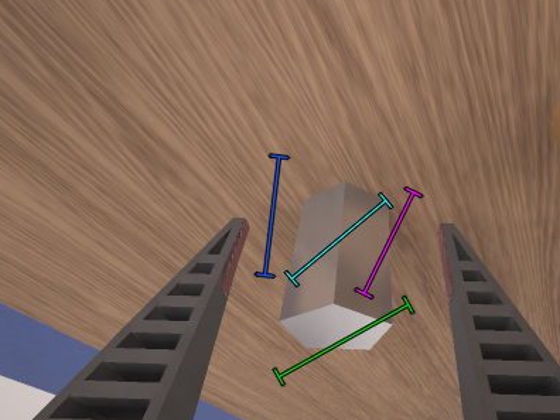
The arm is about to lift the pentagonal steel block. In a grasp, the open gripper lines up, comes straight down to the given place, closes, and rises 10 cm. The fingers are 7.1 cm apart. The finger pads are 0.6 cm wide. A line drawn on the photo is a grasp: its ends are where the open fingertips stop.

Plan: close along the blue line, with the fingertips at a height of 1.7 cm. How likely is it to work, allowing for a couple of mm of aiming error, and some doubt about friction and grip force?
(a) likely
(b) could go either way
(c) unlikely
c
